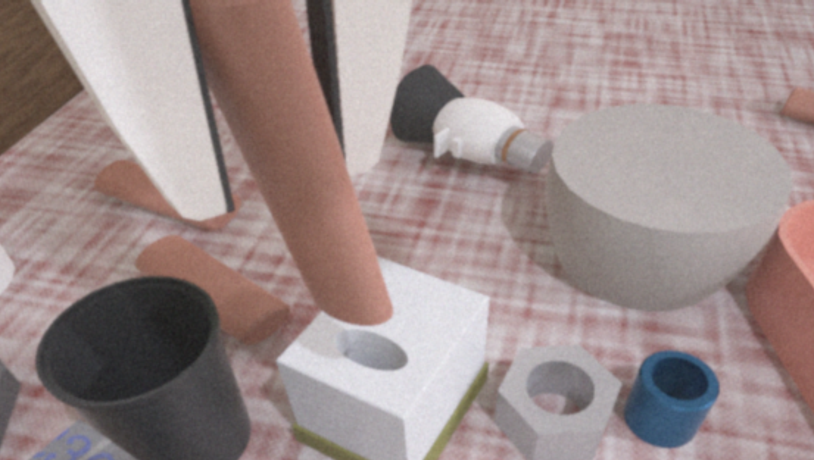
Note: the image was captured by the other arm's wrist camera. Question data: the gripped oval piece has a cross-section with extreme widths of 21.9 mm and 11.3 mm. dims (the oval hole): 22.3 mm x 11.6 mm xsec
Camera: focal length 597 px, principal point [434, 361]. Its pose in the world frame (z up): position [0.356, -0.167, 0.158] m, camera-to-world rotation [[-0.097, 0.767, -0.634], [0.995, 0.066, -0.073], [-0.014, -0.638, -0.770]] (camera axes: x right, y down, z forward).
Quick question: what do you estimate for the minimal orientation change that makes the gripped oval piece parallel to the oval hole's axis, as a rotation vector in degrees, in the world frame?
[-8, -4, 0]

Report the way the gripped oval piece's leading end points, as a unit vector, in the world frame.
[-0.06, 0.15, -0.99]

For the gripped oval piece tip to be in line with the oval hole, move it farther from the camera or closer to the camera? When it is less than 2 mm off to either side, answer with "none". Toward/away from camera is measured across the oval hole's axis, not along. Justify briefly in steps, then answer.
Leading end at [353, 305], oval hole at [370, 349]
Gap along the axis ≈ 26.5 mm
Pushed straight in, it lands at [365, 379]
Its miss has a component of 28.6 px closer to the camera
Scale that way ≈ 2.95 px/mm
Offset = 28.6 / 2.95 = 9.7 mm
So: farther

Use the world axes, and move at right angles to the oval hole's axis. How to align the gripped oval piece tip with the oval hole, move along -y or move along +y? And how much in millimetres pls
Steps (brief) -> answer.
Move right ≈ 2.4 mm, along [-0.28, 0.96, 0.00]
Move farther from the camera ≈ 9.7 mm, along [-0.96, -0.28, 0.00]
y: 2.4 × 0.96 + 9.7 × -0.28 = -0.4 mm
So: -y, 0.4 mm

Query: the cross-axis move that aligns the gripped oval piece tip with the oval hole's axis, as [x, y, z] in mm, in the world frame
[-10.0, -0.4, 0.0]

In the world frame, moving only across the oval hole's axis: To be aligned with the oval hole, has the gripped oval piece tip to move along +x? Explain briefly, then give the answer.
Move right ≈ 2.4 mm, along [-0.28, 0.96, 0.00]
Move farther from the camera ≈ 9.7 mm, along [-0.96, -0.28, 0.00]
x: 2.4 × -0.28 + 9.7 × -0.96 = -10.0 mm
So: no

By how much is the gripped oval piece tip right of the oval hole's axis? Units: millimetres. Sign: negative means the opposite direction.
-2.4

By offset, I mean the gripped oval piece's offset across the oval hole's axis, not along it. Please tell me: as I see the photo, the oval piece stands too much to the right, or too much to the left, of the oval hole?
Too much to the left

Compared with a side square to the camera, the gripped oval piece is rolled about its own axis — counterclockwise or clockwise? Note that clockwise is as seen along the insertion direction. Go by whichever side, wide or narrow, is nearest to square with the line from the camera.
counterclockwise

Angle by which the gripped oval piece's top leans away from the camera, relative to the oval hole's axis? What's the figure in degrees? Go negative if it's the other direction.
-1

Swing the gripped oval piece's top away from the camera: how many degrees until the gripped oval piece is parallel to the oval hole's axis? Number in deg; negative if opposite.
1

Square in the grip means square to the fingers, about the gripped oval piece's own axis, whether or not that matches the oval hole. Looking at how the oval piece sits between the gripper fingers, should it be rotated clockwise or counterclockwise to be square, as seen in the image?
Clockwise

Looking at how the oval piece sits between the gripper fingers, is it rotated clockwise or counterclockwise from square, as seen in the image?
Counterclockwise

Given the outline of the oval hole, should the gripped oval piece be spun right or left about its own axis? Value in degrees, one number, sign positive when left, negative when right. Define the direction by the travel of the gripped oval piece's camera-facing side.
-5

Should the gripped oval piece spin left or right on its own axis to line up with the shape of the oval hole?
right

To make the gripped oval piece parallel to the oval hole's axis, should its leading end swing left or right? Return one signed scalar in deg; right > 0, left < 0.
-9

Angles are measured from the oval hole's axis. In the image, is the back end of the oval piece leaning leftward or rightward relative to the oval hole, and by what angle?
Leftward, 9°

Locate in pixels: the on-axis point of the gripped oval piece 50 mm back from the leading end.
[264, 89]

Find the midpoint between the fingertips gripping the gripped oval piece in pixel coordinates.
[282, 190]

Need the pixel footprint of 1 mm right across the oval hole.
3.8

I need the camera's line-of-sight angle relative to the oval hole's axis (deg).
41°

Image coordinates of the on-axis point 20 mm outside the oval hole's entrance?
[362, 295]

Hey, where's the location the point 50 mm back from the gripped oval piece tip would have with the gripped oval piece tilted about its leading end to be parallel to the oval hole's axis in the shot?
[315, 77]
